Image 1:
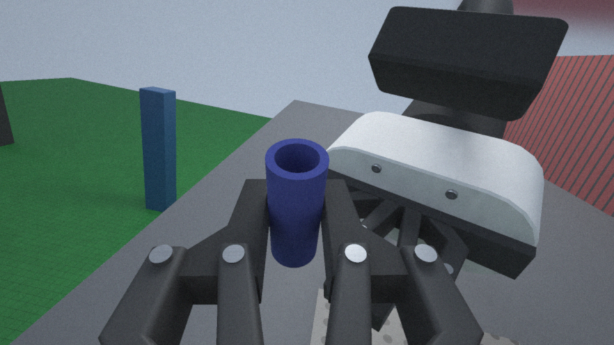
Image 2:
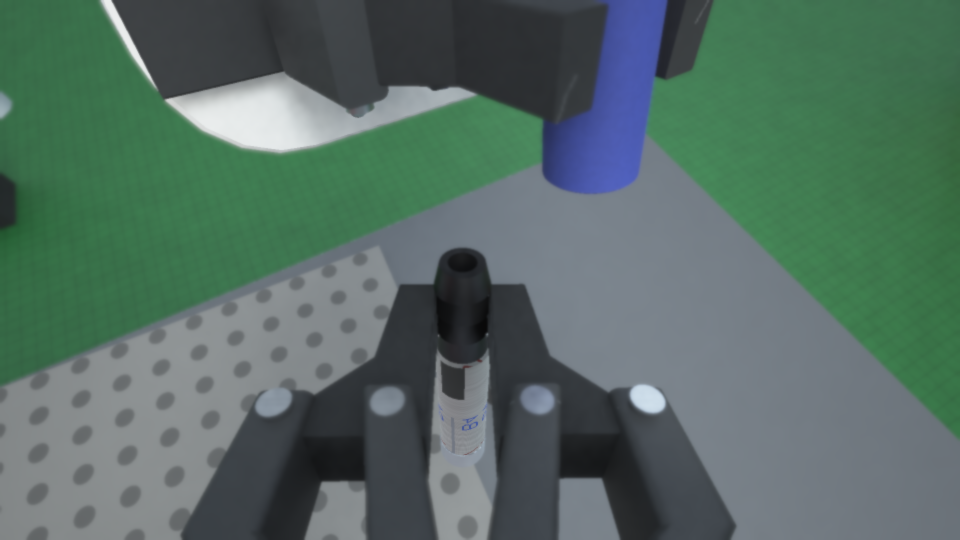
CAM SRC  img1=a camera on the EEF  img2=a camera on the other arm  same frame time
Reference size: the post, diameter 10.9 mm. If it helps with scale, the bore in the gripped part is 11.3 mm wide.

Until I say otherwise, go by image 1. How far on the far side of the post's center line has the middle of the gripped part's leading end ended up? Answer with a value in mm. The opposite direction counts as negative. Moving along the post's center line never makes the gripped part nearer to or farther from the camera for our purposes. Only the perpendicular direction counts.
4.2

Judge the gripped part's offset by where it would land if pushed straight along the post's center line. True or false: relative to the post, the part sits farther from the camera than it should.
True

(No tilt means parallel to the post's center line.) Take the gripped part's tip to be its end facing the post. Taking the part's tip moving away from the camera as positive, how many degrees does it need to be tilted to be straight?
-5°

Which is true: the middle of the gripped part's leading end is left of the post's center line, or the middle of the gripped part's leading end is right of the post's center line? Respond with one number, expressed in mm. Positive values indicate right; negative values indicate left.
-22.2
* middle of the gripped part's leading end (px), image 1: [293, 247]
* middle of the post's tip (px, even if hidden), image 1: [355, 285]
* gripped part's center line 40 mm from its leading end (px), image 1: [297, 158]
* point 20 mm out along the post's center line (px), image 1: [361, 251]
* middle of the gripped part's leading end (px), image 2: [589, 171]
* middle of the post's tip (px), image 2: [462, 262]
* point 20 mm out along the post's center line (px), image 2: [462, 158]
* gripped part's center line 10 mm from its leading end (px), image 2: [594, 111]
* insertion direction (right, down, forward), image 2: [-0.02, 0.74, 0.67]
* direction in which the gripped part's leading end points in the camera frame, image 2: [0.10, 0.76, 0.64]
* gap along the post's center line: 14.1 mm
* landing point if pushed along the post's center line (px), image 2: [574, 237]
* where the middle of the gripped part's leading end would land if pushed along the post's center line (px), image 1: [295, 270]

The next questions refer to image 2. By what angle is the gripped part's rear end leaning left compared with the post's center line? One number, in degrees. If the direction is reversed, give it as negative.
7

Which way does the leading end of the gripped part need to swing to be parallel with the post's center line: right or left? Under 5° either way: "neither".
left
